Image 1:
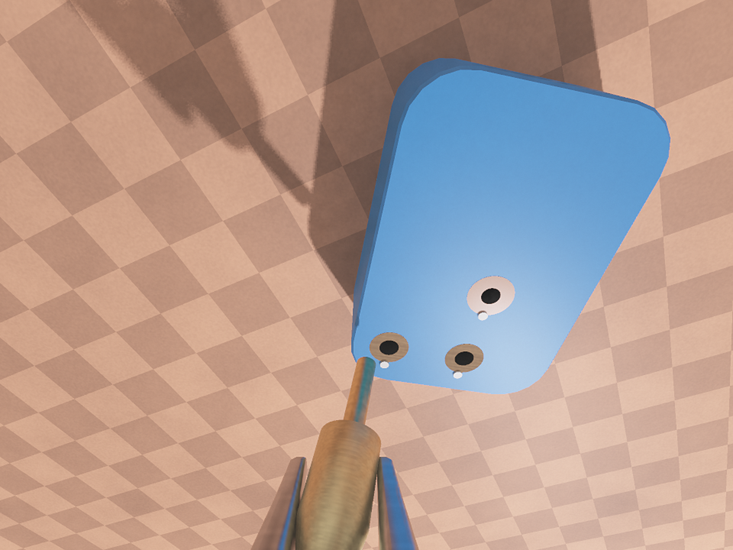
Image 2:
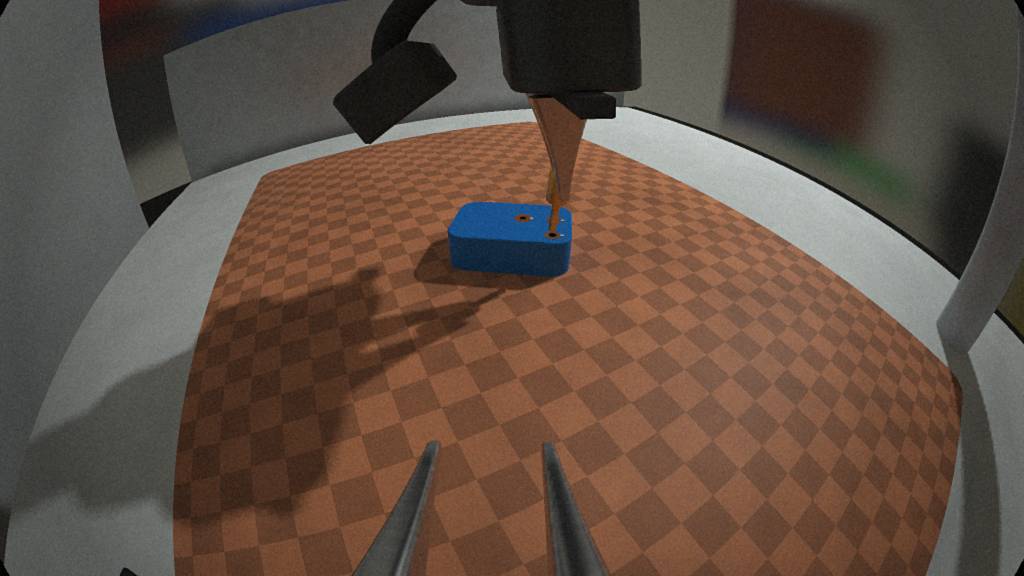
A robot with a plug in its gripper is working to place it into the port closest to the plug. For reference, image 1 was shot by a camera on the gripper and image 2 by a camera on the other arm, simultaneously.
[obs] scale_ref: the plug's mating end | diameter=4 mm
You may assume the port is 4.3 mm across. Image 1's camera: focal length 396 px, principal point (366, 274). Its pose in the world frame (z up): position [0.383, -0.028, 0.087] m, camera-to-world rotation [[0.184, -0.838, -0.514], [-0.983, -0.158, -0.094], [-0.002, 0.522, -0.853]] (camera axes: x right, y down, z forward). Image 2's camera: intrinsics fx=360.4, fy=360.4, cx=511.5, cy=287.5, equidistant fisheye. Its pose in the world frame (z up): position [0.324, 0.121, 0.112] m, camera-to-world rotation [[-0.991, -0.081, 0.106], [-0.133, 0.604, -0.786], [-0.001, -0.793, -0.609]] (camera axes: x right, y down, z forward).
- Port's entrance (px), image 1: (389, 347)
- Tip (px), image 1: (366, 361)
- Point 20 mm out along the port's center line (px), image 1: (394, 423)
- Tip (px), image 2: (552, 230)
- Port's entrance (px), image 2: (552, 235)
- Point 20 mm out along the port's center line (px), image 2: (554, 199)
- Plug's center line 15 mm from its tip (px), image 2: (556, 205)
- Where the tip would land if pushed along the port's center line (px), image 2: (551, 239)
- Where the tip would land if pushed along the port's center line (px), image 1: (366, 343)

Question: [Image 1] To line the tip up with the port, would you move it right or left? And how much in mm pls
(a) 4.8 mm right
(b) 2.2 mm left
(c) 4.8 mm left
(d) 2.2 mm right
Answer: a

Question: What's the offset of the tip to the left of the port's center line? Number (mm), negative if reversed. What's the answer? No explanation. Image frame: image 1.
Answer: 4.8

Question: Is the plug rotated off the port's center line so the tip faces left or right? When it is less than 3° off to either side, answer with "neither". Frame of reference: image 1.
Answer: Right

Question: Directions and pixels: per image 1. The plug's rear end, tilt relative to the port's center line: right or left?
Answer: Left

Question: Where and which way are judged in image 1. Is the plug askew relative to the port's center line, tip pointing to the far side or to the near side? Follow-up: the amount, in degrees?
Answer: 3° to the near side

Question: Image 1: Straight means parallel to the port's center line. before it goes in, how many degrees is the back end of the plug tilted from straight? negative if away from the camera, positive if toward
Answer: -3°

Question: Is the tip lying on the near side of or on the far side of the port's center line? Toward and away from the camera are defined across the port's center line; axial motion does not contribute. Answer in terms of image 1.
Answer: Near side

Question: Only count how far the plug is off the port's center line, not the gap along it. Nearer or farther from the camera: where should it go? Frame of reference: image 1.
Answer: farther

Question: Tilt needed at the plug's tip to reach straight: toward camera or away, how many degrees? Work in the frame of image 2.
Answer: Toward, 8°
